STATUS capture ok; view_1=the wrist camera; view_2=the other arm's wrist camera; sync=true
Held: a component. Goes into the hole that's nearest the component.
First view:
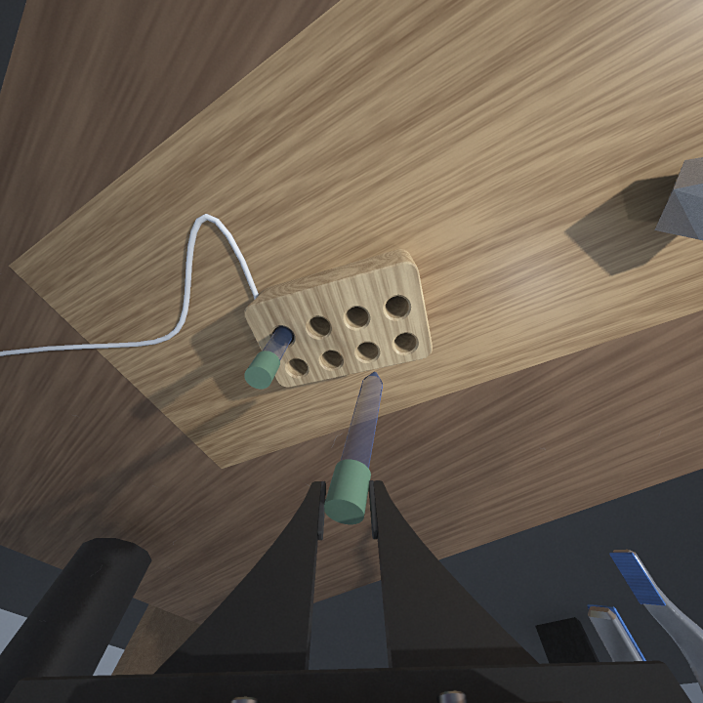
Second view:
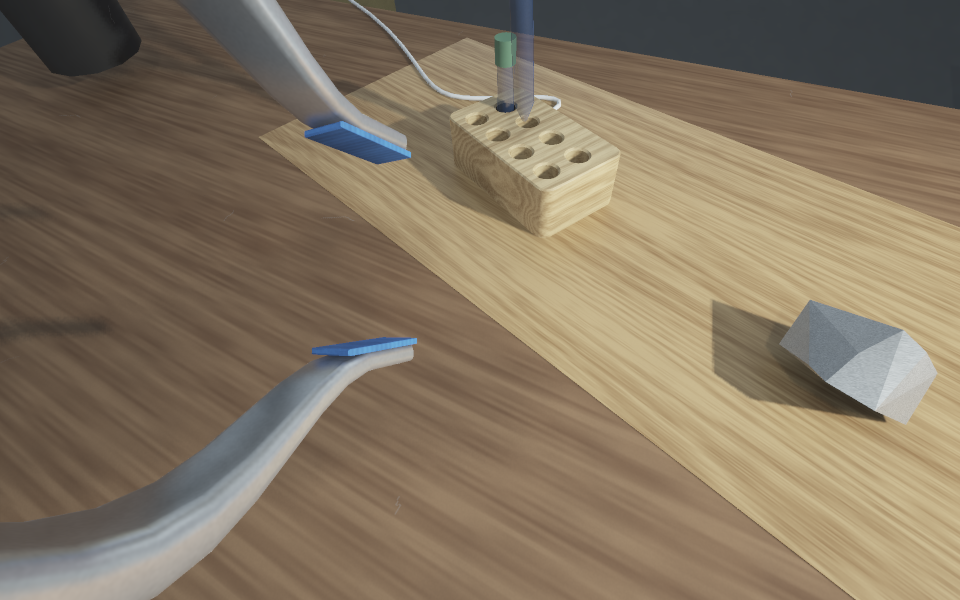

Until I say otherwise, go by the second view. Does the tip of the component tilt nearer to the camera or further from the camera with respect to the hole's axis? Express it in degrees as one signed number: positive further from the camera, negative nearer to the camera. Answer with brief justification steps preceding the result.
If it were straight, the component would be seen about 60° from end-on
It's seen about 67° from end-on
Its back end leans 67 - 60 = 7° further from the camera, so its tip points nearer to the camera
Answer: -7
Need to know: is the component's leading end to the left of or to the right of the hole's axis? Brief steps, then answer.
Tip at [524, 120], hole at [521, 151]
Gap along the axis ≈ 22.6 mm
Pushed straight in, it lands at [523, 155]
Its miss has a component of 2.4 px to the right
Scale that way ≈ 1.68 px/mm
Offset = 2.4 / 1.68 = 1.4 mm
Answer: Right
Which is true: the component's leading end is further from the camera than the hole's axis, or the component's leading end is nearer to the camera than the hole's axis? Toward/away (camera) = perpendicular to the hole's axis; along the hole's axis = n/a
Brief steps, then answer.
The second view: tip at [524, 120], hole at [521, 151]
The first view: tip at [374, 373], hole at [367, 352]
Let g be the gap along the axis, d the offset away from the second view's camera, and s the offset to the right in the second view
s ≈ 1.4 mm
In the second view it looks 16.4 mm out along the axis: 0.83 g + 0.56 d = 16.4
In the first view it looks 4.4 mm across the axis (right is positive): -0.92 d + 0.38 s = 4.4
Solving: g = 22.6 mm, d = -4.2 mm
Answer: Nearer
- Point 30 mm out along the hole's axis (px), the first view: [366, 381]
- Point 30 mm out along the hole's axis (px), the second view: [522, 103]
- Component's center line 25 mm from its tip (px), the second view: [523, 72]
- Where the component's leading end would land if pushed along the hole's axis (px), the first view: [374, 353]
